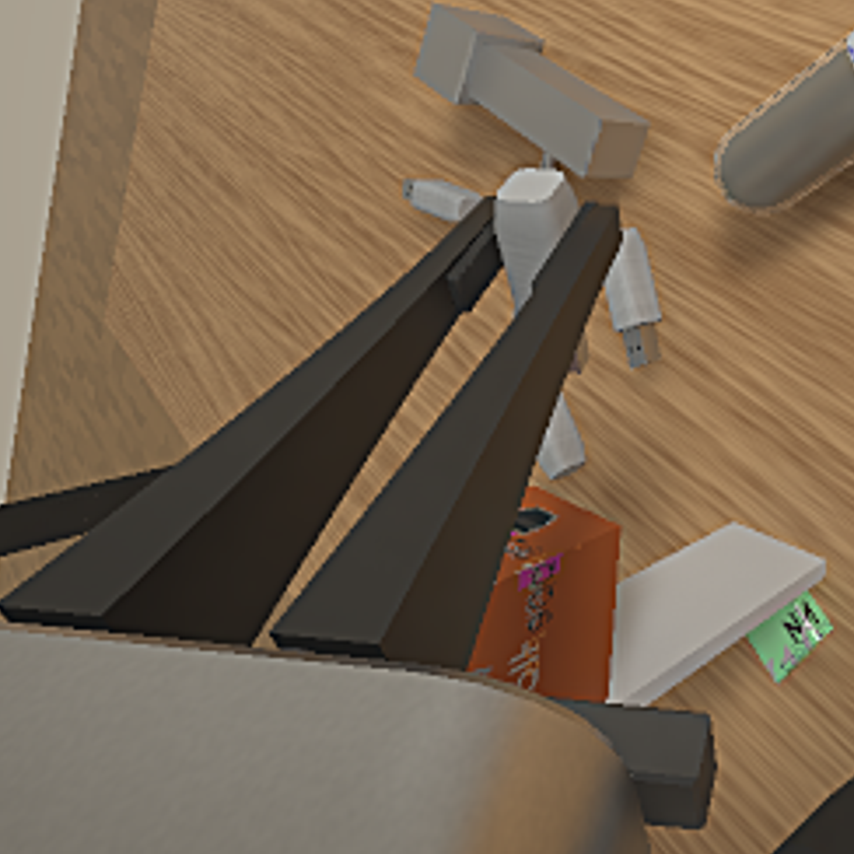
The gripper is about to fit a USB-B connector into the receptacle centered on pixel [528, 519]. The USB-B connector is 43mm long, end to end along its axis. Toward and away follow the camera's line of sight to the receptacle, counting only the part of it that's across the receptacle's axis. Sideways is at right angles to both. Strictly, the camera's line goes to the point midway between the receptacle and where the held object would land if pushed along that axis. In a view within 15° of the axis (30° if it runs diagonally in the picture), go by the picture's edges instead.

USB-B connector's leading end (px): [568, 359]
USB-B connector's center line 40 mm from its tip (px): [534, 200]
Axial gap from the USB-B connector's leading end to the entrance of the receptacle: 31.3 mm
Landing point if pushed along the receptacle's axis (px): [558, 510]
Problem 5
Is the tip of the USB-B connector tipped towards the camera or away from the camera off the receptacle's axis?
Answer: Away
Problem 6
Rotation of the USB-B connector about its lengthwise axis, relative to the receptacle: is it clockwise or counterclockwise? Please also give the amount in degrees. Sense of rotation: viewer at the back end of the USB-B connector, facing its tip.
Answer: Hard to tell from this view: probably between 8 degrees counterclockwise and 48 degrees counterclockwise. A closer look or another angle would help.
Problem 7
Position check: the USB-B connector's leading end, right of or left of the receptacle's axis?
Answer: Right
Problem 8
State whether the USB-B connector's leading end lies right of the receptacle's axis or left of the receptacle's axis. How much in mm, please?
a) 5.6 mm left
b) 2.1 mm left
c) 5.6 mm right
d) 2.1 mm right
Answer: c
